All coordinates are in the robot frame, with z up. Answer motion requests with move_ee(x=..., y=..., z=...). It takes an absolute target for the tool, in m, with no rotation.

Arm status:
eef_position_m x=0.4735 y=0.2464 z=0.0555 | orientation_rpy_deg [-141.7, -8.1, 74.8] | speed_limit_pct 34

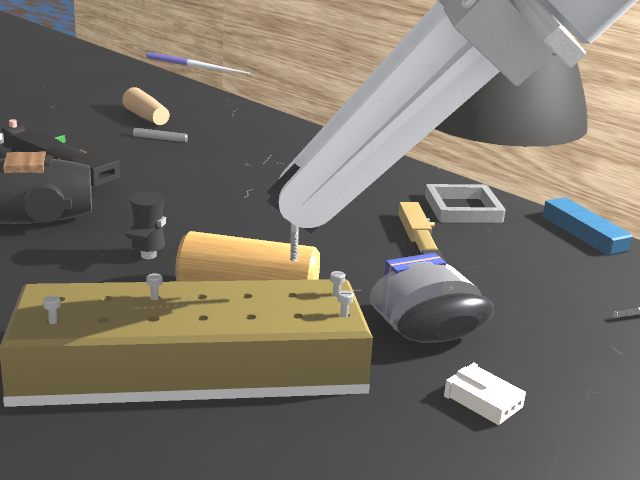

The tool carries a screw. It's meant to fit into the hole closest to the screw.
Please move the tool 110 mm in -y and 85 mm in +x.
move_ee(x=0.5585, y=0.1364, z=0.0555)
